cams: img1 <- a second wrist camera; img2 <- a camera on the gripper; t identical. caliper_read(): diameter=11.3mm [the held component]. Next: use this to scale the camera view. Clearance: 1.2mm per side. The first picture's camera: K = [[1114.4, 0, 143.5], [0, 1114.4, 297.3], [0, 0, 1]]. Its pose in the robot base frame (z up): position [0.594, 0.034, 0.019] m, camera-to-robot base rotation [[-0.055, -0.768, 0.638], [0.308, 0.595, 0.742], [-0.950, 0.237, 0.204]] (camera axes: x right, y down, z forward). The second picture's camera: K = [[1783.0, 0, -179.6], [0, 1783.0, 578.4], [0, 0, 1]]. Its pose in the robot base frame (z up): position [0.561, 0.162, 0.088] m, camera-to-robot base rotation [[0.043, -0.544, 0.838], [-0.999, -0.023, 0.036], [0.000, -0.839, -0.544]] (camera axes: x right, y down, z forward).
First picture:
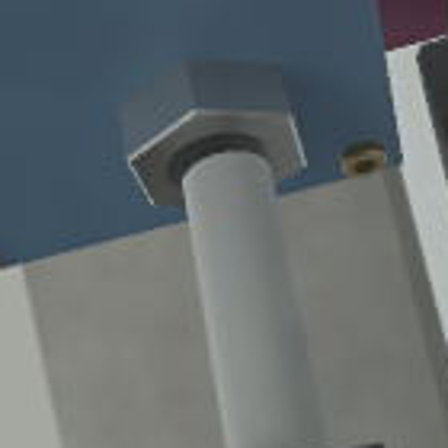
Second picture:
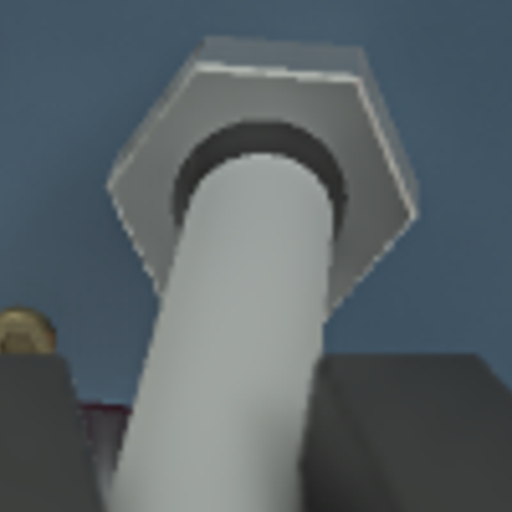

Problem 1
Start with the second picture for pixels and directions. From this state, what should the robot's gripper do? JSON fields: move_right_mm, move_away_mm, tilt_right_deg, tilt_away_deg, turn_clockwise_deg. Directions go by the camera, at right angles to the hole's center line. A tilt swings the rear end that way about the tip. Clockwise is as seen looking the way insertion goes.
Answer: {"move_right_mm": -0.4, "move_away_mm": -0.7, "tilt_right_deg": 0, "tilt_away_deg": 0, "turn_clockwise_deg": 0}
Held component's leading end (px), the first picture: (226, 177)
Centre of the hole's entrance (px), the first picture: (218, 164)
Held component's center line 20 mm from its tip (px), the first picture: (253, 317)
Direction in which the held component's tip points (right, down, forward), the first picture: [-0.12, -0.88, 0.46]
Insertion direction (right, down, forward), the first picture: [-0.12, -0.88, 0.45]
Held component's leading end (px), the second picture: (258, 223)
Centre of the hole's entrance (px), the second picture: (258, 202)
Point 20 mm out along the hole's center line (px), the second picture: (238, 303)
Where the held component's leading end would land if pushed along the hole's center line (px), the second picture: (261, 212)
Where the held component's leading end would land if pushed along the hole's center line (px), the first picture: (223, 161)
